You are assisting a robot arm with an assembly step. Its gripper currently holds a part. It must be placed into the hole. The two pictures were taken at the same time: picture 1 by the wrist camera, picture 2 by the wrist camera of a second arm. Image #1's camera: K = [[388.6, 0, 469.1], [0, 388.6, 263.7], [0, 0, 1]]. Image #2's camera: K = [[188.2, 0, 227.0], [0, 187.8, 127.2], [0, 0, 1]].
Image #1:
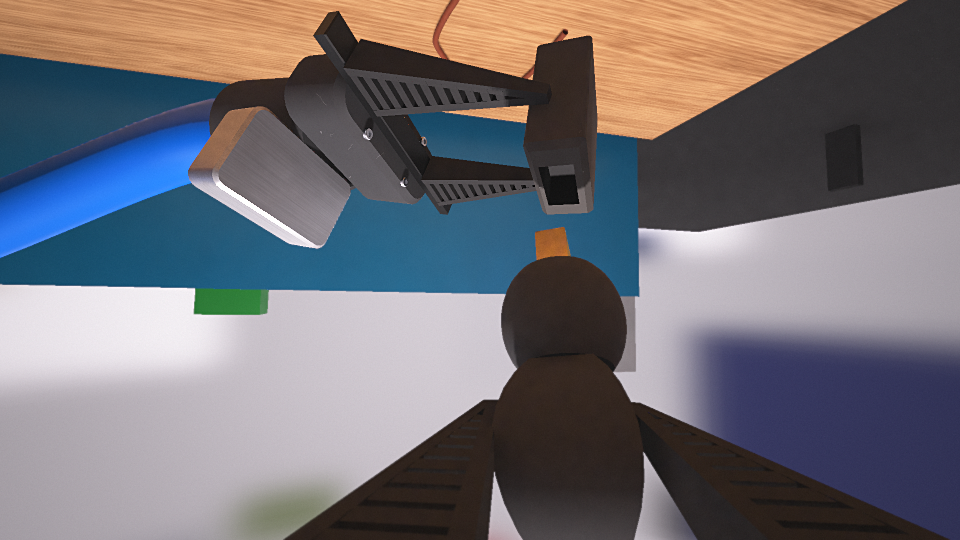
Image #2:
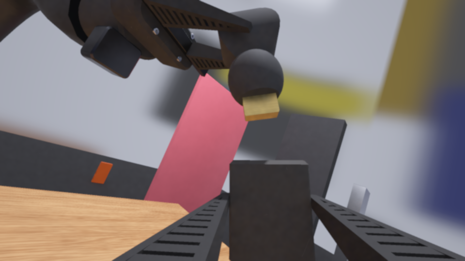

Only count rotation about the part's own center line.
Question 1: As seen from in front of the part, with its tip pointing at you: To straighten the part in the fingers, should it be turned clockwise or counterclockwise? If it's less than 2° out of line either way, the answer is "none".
counterclockwise

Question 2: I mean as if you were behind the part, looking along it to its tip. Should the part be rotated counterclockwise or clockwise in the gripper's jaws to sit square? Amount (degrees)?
13° clockwise

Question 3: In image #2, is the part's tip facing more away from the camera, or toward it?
toward

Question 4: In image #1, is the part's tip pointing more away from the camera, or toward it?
away
